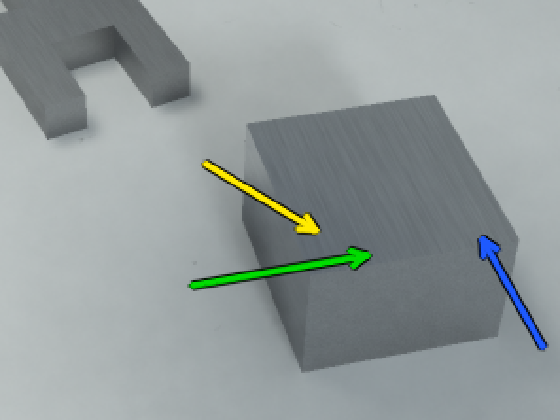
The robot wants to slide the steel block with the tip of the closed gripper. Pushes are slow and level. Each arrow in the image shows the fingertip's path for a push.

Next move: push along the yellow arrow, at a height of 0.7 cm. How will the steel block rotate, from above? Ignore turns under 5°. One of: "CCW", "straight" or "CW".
CCW
